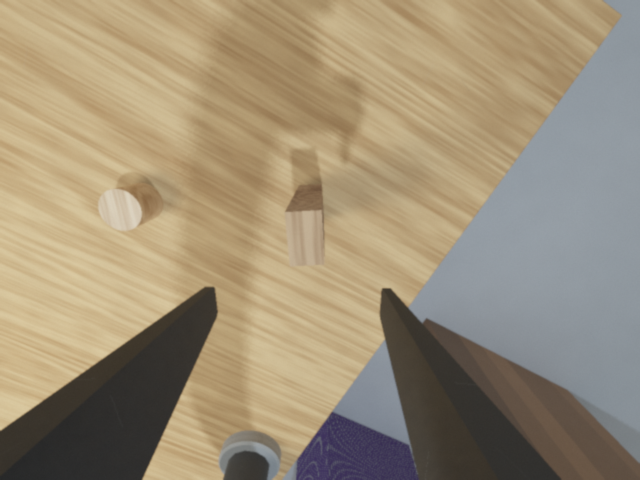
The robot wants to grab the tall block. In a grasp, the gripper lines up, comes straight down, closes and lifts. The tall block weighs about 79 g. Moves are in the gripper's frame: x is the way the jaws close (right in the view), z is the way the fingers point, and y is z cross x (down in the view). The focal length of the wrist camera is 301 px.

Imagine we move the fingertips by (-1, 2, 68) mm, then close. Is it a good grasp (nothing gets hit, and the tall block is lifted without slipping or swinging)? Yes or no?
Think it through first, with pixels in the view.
Open fingertips: (247, 252) and (360, 253)
Their height above the table: 133 mm
Way in: clear.
Between the pads: nothing. They close 4 mm short of it.
Answer: No

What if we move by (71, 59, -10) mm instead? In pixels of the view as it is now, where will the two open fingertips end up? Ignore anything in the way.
(359, 412) and (514, 414)

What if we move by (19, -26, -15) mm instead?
(243, 263) and (437, 264)

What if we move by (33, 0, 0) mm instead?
(284, 300) and (448, 301)

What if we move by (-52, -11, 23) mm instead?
(133, 260) and (278, 261)

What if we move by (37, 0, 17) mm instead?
(295, 285) and (443, 286)

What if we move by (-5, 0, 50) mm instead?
(235, 260) and (359, 261)

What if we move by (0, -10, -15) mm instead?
(201, 297) and (388, 299)
